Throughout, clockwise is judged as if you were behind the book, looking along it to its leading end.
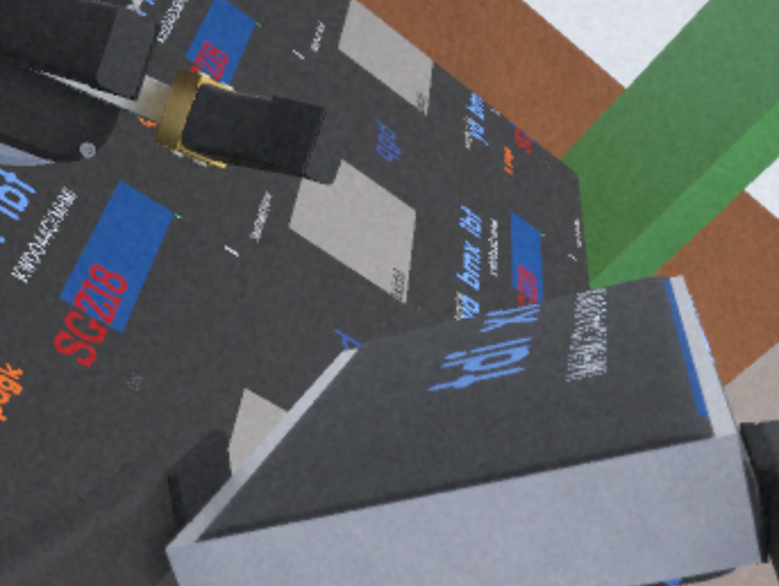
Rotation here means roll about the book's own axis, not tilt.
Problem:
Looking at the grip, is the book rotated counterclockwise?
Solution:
Yes
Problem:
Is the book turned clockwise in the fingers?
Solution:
No
